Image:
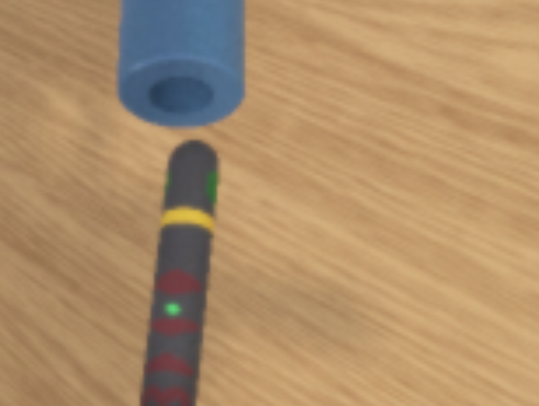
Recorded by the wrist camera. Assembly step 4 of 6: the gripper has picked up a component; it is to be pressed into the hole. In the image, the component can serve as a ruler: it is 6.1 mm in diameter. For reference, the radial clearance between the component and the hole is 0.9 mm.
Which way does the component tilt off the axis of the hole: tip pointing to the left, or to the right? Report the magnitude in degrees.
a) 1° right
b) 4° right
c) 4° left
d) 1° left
b
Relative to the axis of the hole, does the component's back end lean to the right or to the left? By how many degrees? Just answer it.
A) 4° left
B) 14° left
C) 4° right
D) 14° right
A
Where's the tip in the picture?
(195, 144)
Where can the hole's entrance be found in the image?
(180, 95)
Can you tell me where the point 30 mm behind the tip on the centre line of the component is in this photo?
(170, 384)
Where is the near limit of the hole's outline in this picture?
(181, 76)
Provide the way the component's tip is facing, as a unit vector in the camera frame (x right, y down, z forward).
[0.11, -0.94, 0.31]
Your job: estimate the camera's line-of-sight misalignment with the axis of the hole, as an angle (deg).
57°
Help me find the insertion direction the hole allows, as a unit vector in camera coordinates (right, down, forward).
[0.03, -0.95, 0.31]
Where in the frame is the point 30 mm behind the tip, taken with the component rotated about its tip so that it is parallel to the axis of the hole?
(191, 385)
